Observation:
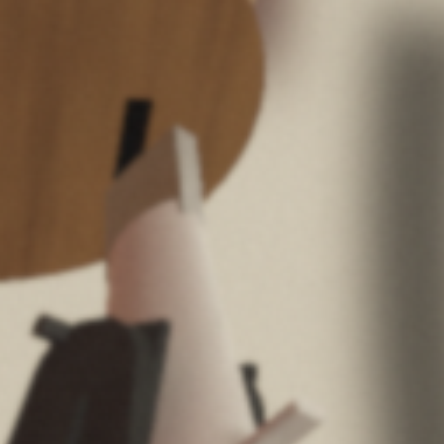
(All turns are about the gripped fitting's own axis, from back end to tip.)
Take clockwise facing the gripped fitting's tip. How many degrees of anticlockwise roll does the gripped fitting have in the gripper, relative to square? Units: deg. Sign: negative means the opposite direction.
-10
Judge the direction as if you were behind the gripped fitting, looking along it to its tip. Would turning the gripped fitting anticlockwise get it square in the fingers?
no
